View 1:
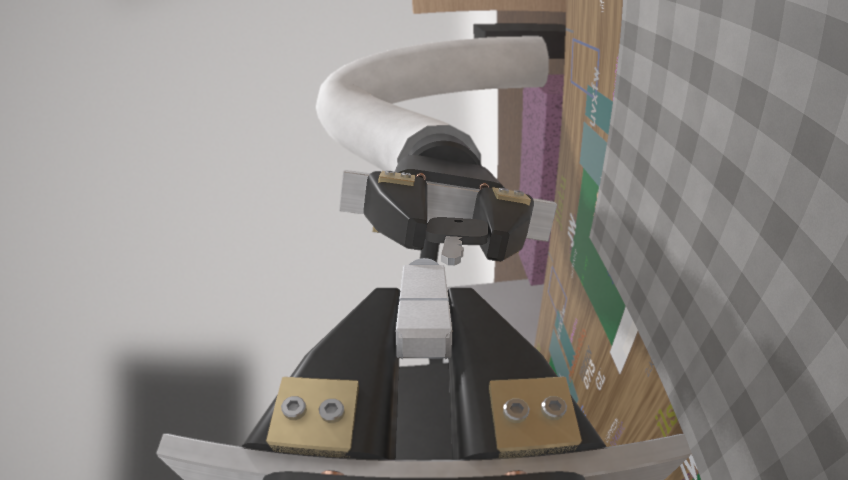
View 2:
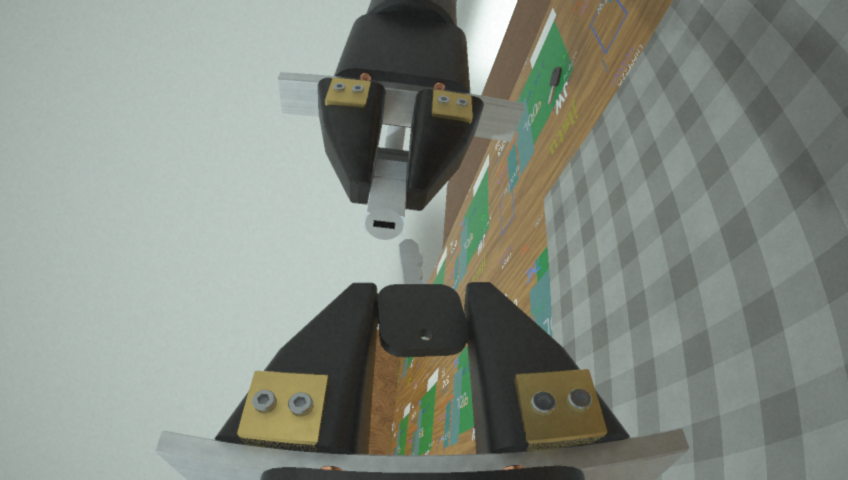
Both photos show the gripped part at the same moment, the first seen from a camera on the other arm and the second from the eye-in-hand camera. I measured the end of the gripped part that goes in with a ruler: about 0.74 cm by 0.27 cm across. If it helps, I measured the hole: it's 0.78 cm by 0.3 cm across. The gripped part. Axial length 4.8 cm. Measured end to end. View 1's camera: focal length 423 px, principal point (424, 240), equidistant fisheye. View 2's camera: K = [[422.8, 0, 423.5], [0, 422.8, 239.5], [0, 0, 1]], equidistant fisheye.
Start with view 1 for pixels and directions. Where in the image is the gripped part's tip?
(451, 261)

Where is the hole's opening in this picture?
(424, 277)

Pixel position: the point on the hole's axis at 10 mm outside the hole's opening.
(424, 265)

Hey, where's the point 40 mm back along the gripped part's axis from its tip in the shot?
(457, 227)

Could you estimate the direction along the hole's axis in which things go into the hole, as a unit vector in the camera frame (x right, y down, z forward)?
[0.00, 0.32, -0.95]

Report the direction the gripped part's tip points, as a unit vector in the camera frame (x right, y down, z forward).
[-0.13, 0.32, -0.94]

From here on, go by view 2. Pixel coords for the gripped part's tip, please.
(408, 241)

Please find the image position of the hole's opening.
(384, 224)

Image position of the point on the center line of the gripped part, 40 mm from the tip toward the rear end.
(423, 329)

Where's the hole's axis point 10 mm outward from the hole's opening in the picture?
(382, 242)

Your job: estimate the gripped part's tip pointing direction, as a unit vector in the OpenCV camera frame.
[-0.14, -0.62, 0.77]

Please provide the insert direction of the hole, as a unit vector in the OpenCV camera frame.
[-0.01, -0.61, 0.79]

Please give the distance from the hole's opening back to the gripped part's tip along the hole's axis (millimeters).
2 mm

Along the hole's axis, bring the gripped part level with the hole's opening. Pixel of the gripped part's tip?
(408, 237)

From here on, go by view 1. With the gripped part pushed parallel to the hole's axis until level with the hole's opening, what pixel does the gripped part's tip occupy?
(451, 264)

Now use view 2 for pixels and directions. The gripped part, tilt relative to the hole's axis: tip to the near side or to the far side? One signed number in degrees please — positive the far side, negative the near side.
0

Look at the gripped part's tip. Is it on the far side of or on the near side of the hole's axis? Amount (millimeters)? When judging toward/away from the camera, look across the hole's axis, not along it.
far side, 5 mm

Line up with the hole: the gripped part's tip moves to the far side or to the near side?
near side

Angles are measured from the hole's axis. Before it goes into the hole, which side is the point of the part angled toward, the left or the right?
It's angled toward the left.

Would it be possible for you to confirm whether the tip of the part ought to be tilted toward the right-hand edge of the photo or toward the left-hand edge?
It ought to be tilted toward the right-hand edge.

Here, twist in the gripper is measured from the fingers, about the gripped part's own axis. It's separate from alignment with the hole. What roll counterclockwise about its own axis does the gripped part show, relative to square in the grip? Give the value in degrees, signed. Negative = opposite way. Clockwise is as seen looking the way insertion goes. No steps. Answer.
-7

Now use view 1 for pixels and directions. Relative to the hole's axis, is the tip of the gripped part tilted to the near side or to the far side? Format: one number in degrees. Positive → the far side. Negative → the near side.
-1

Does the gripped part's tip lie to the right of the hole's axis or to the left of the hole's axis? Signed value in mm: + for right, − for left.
9

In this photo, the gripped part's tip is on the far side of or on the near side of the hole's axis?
near side
